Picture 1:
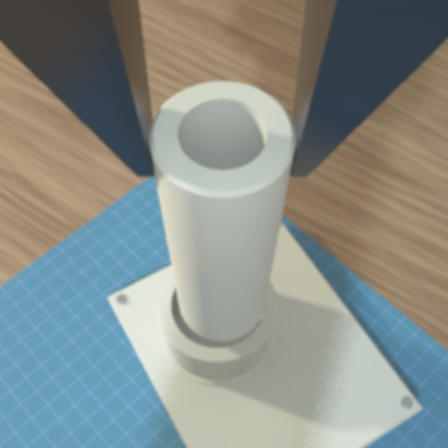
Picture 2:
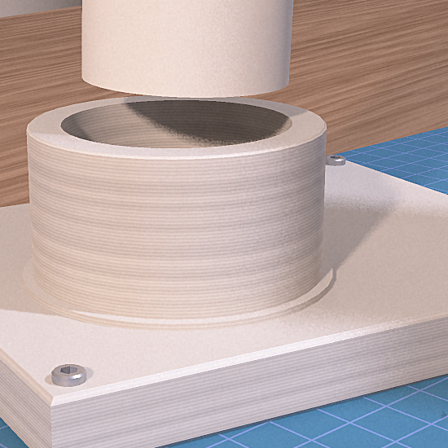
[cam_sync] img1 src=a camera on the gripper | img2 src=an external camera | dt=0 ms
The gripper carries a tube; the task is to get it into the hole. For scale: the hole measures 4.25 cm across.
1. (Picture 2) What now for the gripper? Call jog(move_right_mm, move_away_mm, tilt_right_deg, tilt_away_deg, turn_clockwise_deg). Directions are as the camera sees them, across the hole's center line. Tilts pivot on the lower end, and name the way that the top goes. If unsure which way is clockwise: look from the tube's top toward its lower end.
jog(-1.7, -2.0, -2, 0, 0)
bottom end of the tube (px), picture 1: (222, 299)
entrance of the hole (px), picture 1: (217, 303)
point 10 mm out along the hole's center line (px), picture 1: (217, 294)
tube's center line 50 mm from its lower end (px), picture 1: (222, 247)
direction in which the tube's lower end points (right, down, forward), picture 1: [0.00, 0.46, 0.89]
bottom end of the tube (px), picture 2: (185, 78)
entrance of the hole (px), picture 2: (176, 122)
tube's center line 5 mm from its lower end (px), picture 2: (186, 50)
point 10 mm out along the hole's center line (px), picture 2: (176, 67)
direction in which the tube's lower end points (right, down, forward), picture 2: [-0.03, 0.95, 0.31]
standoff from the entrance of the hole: 8 mm
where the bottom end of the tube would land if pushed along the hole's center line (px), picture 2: (185, 119)
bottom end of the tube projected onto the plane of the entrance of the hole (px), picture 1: (222, 306)

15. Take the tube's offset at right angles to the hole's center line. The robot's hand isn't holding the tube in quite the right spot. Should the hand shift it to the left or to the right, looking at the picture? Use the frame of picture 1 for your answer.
It should shift it to the left.

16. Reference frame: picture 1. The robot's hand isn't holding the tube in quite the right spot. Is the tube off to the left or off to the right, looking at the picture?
It's off to the right.
